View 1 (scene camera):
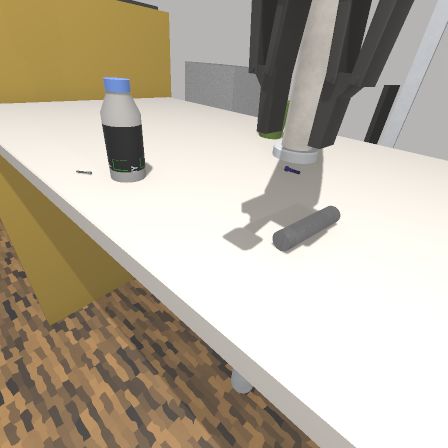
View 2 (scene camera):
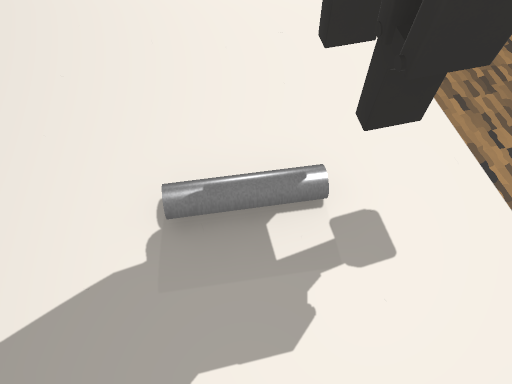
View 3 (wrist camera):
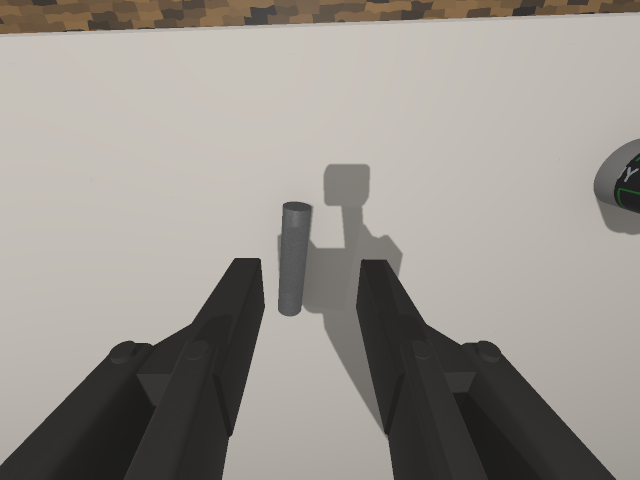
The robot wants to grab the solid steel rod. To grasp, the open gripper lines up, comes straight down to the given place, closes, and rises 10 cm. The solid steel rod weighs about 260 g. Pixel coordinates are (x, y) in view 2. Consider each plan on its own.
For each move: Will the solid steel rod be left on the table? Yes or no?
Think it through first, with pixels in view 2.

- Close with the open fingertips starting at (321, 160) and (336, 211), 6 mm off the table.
Way in: clear.
The fingers overlap it by 15 mm from their tips.
Width at the pads: 20 mm
Once gripped, the pads press on it head-on.
Weight: about 260 g
Center of mass: (245, 191), 45 mm horizontally from the middle of where it's gripped
The pads can hold that.
Answer: No

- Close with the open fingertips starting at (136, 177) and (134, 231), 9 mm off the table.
Way in: clear.
Between the pads: nothing. They close 5 mm to the side of it.
Answer: Yes

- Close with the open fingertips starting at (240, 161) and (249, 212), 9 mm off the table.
Way in: clear.
The fingers overlap it by 12 mm from their tips.
Width at the pads: 20 mm
Once gripped, the pads press on it head-on.
Weight: about 260 g
Center of mass: (245, 191), 0 mm horizontally from the middle of where it's gripped
The pads can hold that.
Answer: No

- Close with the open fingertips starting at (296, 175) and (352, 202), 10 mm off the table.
Way in: a finger hits the solid steel rod at (291, 176).
Answer: Yes

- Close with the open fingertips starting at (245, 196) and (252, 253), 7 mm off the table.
Way in: a finger hits the solid steel rod at (224, 184).
Answer: Yes
